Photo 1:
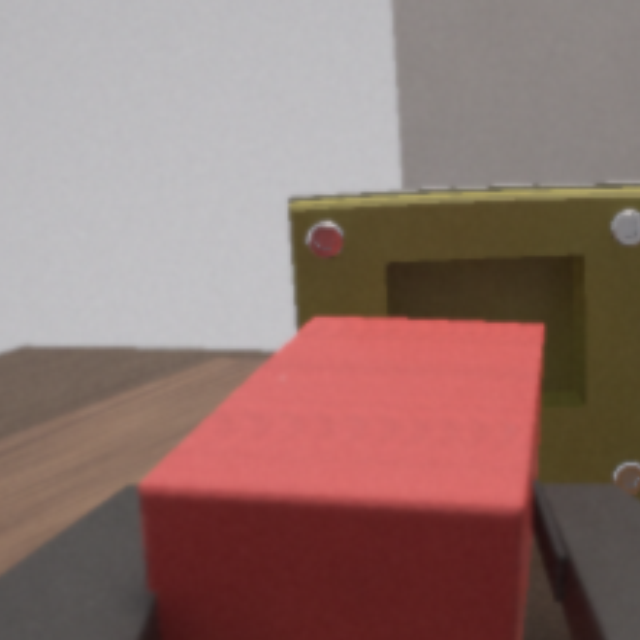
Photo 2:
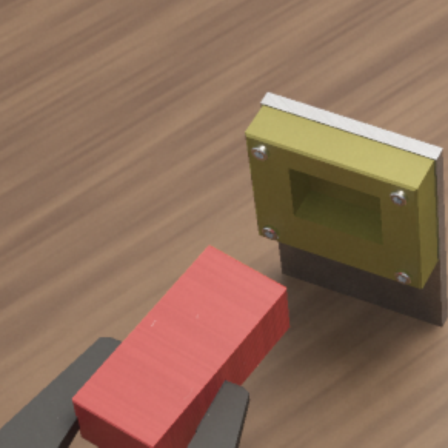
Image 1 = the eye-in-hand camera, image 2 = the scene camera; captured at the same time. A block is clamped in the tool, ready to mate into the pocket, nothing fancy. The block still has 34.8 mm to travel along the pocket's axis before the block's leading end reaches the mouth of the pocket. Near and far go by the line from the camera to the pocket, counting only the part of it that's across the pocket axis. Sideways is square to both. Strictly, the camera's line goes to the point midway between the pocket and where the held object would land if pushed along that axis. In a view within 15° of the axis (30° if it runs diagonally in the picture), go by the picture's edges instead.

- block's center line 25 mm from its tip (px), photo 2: (197,347)
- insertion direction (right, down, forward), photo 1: [0.00, -0.32, 0.95]
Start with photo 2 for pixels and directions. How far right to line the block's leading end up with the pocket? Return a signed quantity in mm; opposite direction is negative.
9.4
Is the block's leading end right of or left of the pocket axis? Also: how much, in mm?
9.4 mm left
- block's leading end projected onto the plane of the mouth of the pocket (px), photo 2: (304,200)
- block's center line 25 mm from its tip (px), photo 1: (398,469)
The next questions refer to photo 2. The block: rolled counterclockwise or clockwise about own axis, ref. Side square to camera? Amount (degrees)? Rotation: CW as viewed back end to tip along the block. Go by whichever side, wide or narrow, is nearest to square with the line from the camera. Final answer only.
23° counterclockwise
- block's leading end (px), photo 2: (250,285)
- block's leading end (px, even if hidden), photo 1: (427,403)
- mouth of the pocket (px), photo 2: (336,207)
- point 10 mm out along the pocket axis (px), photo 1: (494,347)
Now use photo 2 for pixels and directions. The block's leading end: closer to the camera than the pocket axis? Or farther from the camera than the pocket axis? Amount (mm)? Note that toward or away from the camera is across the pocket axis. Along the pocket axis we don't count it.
6.0 mm farther
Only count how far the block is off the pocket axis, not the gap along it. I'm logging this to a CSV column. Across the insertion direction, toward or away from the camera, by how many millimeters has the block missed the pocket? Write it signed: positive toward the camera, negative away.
-6.0
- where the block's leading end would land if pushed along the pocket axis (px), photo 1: (417,351)
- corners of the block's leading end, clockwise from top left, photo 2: (211,245), (286,287), (289,324), (216,283)
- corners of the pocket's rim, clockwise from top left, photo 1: (384,262), (584,254), (586,406), (392,415)
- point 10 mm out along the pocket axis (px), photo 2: (321,231)
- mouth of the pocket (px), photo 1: (488,335)
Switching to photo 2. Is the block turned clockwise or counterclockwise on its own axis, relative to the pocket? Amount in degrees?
3° clockwise
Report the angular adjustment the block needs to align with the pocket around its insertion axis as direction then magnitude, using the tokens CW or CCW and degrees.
CCW 3
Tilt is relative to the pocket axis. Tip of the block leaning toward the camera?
Yes
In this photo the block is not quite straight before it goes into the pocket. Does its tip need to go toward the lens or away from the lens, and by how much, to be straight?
Away from the lens, 6°
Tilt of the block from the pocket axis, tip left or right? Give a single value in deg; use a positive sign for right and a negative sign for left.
8
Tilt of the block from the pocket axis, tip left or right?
right
